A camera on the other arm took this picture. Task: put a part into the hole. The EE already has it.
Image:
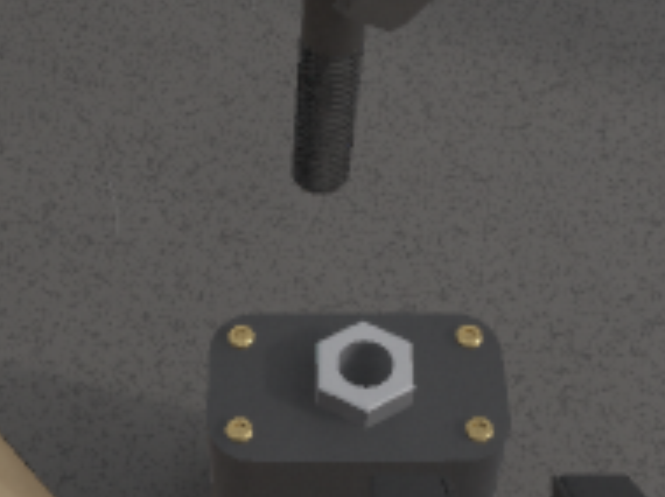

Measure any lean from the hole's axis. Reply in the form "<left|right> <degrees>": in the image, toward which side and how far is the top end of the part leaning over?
right 2
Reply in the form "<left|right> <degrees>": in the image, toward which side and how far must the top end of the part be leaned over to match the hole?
left 2
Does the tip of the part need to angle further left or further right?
Further right
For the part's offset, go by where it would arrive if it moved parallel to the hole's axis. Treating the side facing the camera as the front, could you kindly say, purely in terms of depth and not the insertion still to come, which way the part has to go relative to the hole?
Toward the back
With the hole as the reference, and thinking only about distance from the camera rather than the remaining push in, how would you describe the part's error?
Closer to the camera than the target
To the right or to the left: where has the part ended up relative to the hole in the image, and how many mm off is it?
To the left, 8.4 mm
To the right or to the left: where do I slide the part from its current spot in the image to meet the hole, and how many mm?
To the right, 8.4 mm
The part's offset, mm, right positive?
-8.4 mm
